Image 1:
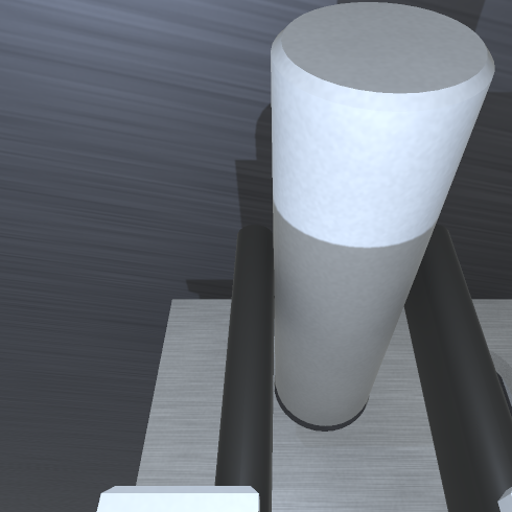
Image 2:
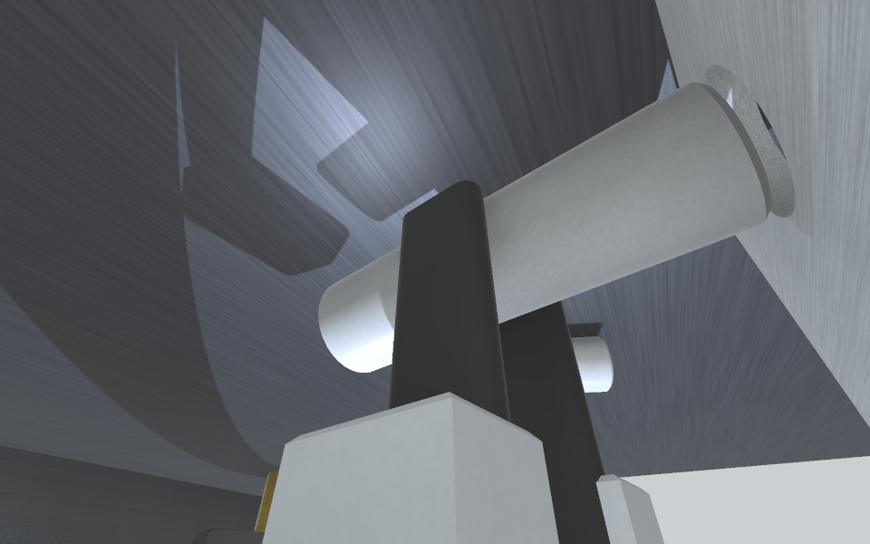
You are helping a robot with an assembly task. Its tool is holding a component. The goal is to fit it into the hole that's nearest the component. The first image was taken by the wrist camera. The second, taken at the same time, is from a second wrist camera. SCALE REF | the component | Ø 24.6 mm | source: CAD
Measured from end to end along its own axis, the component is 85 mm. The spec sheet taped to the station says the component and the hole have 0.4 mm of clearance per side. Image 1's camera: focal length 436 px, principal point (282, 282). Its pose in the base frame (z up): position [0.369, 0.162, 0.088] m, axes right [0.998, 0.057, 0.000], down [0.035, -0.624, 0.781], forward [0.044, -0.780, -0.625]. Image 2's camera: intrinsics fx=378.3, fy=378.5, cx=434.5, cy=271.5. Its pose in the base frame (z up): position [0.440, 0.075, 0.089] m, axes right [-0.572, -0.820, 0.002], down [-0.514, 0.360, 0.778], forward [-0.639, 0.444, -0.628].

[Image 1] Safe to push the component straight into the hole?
Yes. It's lined up and straight, so guide it straight in.
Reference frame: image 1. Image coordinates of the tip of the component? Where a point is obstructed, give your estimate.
(322, 381)
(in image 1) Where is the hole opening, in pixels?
(321, 383)
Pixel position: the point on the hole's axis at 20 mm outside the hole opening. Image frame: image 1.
(328, 345)
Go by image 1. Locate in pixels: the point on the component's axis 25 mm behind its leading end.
(331, 330)
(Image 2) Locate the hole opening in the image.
(745, 142)
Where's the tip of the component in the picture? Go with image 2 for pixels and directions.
(730, 150)
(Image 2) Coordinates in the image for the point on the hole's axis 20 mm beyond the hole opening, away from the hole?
(612, 204)
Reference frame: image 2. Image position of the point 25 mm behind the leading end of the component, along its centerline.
(575, 223)
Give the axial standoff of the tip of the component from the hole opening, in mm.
2.0 mm
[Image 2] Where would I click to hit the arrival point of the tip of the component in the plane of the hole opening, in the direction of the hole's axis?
(745, 143)
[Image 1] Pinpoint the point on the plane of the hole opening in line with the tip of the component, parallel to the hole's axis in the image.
(321, 384)
